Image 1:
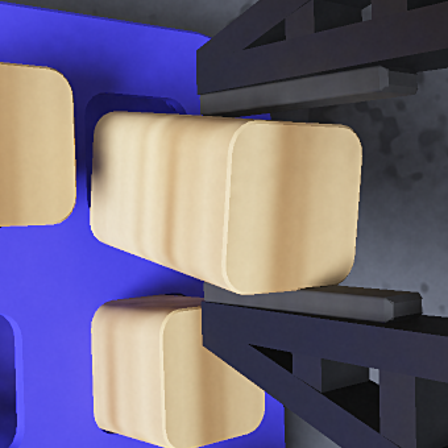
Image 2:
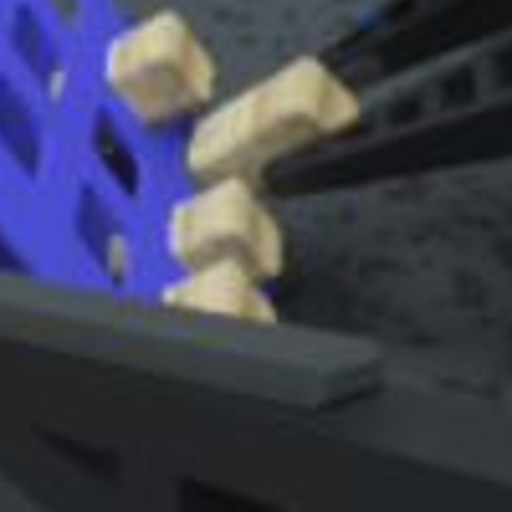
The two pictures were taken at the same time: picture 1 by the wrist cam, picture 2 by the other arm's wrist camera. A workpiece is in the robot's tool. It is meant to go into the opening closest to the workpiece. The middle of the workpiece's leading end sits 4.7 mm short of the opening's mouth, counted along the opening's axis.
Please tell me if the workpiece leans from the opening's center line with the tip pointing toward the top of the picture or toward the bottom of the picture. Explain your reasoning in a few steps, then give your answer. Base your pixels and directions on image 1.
Tip at [150, 178]
20 mm back along its center line: [255, 199]
If it were straight, that would be at [280, 165]
The difference has a component of 30.3 px toward the bottom of the picture
At about 10.9 px/mm, that's 30.3 / 10.9 = 2.8 mm
Its rear end leans asin(2.8 / 20) = 8° that way, so its tip points toward the top of the picture
=> up

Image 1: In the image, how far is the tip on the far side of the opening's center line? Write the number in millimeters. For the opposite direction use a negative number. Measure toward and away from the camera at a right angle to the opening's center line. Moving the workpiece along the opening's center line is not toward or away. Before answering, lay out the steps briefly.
Image 1: tip at [150, 178], opening at [140, 159]
Image 2: tip at [218, 166], opening at [204, 178]
Let g be the gap along the axis, d the offset away from image 1's camera, and s the offset downward in image 1
s ≈ 2.3 mm
In image 1 it looks 0.8 mm out along the axis: 0.6 g + 0.8 d - 0.02 s = 0.8
In image 2 it looks 3.3 mm out along the axis: 0.94 g + 0.19 d - 0.29 s = 3.3
Solving: g = 4.7 mm, d = -2.5 mm
=> -2.5

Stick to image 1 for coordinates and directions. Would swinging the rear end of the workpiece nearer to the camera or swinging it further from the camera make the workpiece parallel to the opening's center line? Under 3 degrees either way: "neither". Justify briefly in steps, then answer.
Tip at [150, 178]
20 mm back along its center line: [255, 199]
If it were straight, that would be at [280, 165]
The difference has a component of 24.8 px nearer to the camera
At about 7.71 px/mm, that's 24.8 / 7.71 = 3.2 mm
Its rear end leans asin(3.2 / 20) = 9° that way, so its tip points further from the camera
=> further
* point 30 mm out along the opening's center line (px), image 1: [339, 134]
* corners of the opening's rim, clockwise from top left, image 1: [83, 90], [187, 99], [192, 221], [87, 225]
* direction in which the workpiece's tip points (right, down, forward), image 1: [-0.54, -0.12, 0.84]
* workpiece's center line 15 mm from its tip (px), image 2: [280, 130]
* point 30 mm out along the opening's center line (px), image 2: [345, 108]
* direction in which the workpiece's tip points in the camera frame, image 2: [-0.65, 0.50, 0.57]
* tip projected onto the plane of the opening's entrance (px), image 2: [197, 177]
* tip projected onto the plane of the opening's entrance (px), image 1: [126, 180]

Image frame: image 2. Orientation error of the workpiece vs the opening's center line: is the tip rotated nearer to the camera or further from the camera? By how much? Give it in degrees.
12 degrees further

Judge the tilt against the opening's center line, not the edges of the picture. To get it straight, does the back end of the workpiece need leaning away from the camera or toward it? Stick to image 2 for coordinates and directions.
Away from the camera

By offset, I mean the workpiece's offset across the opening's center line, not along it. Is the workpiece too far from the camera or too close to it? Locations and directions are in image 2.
Too close to the camera, by 3.2 mm.

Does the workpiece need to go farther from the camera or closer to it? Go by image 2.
Farther from the camera, by 3.2 mm.
